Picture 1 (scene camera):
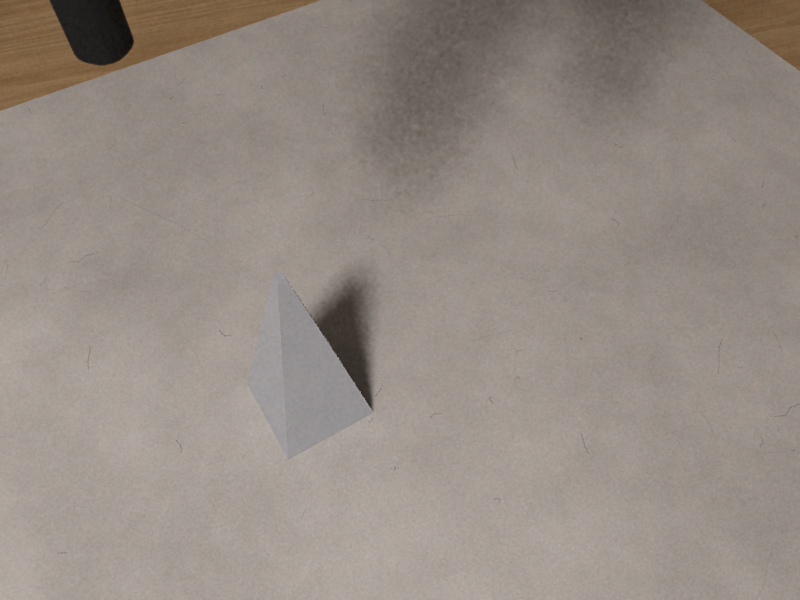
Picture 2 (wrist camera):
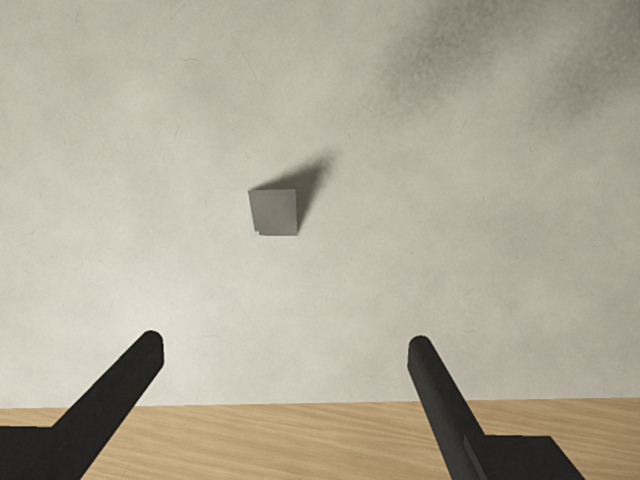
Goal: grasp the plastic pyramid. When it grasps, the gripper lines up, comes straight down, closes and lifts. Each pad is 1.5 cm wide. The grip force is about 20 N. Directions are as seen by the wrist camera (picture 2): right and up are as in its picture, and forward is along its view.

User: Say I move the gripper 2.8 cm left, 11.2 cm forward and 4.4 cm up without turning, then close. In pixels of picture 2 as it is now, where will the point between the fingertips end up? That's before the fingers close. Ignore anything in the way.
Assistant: [253, 226]

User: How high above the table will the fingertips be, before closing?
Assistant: 5.2 cm

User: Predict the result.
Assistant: It's held firmly, and lifts cleanly.
